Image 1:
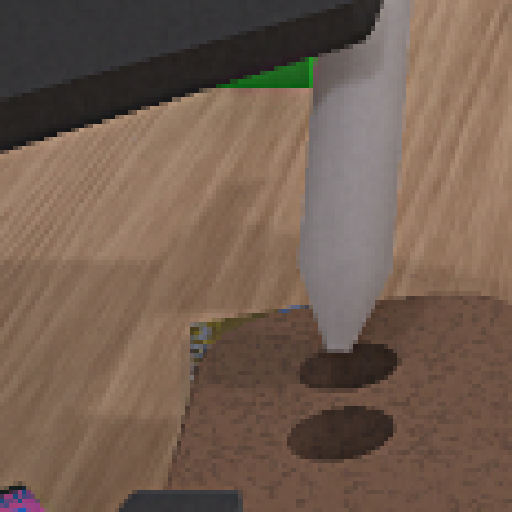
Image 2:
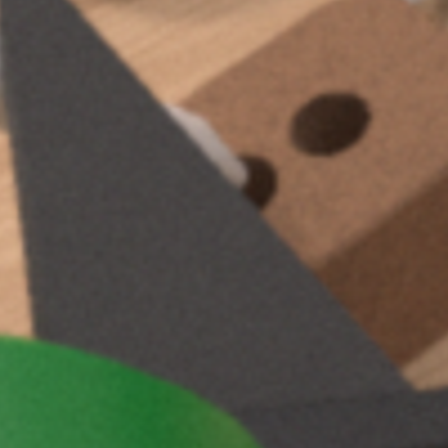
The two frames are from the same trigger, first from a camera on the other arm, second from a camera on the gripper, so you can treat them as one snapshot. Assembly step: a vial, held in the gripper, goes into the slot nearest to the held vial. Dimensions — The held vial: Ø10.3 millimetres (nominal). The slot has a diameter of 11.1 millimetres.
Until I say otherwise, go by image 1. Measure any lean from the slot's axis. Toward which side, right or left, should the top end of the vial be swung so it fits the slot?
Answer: left
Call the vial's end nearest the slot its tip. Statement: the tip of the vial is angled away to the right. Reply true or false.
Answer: false
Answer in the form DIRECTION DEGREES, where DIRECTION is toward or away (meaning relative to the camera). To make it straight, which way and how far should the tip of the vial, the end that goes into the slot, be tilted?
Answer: away 32
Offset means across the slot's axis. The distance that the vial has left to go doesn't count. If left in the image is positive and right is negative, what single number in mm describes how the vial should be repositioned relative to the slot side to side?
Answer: -0.9 mm
